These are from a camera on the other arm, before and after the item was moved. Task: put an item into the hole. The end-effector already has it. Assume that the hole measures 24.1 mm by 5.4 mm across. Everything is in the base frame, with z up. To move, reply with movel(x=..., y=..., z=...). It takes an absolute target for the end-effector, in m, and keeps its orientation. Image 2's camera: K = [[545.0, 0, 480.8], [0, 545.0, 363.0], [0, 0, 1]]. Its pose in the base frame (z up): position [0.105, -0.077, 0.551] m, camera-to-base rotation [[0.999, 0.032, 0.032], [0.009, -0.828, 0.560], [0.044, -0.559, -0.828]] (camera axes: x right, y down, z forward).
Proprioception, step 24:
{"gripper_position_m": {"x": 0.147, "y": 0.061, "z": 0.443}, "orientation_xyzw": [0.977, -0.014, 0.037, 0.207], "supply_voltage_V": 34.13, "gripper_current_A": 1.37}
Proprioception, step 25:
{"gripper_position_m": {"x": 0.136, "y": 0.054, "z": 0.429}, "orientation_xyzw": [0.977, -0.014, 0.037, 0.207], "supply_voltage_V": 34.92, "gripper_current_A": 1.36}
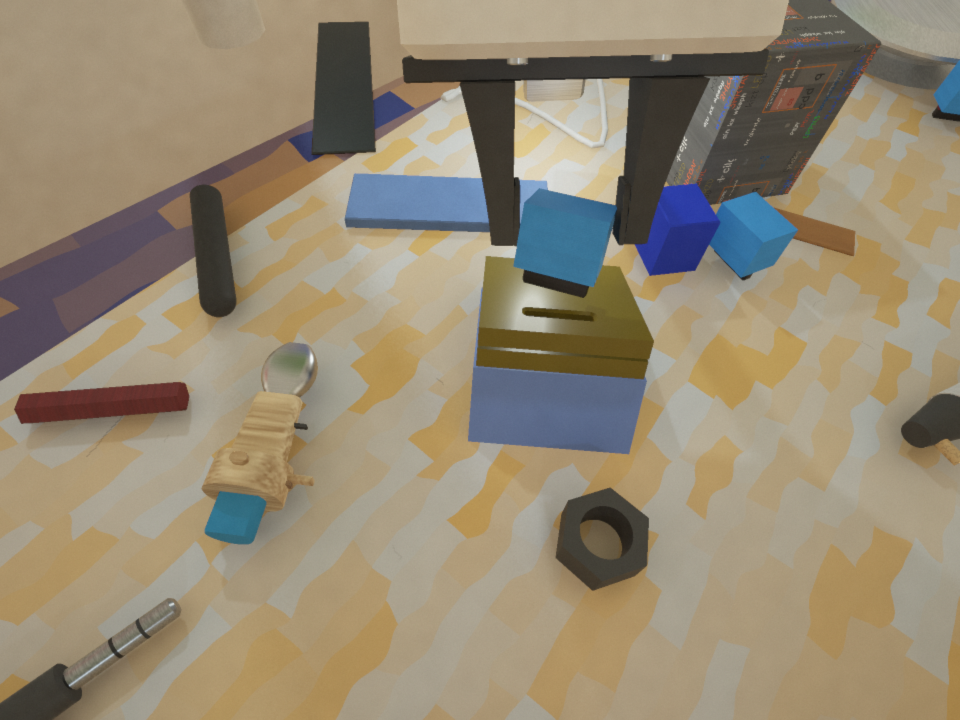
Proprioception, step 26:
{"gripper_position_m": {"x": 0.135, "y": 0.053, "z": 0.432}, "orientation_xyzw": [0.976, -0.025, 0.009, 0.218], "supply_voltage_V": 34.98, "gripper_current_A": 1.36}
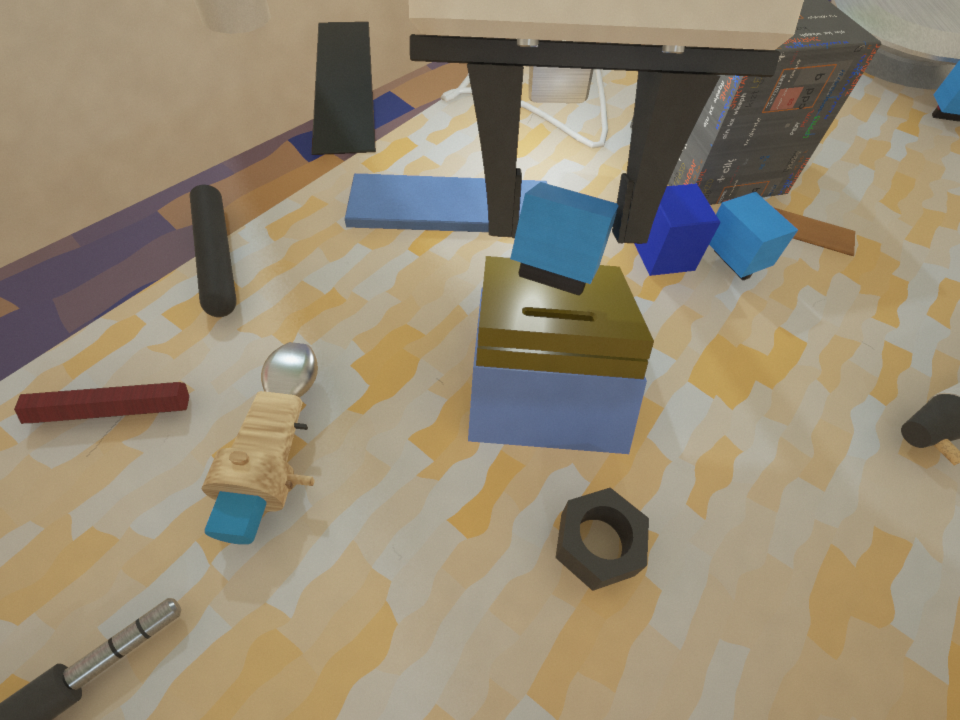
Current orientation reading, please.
[0.976, -0.025, 0.009, 0.218]

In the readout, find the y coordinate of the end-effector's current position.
0.053 m

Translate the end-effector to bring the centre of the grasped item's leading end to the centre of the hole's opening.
movel(x=0.140, y=0.050, z=0.421)

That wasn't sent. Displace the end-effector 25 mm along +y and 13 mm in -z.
movel(x=0.135, y=0.078, z=0.419)
